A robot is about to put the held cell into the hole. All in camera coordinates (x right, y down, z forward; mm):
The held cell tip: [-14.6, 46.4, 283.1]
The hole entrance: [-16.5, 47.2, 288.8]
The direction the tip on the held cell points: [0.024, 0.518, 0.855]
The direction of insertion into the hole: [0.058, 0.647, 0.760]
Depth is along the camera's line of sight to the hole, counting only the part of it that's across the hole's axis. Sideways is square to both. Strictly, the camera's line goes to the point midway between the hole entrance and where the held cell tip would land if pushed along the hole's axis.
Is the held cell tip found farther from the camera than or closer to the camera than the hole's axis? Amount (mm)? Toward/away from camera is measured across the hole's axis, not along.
Closer, 3 mm
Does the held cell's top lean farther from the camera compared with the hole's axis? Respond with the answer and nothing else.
No
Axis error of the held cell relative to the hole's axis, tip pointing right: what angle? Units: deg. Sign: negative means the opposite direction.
-0.1
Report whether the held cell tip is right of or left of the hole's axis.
Right
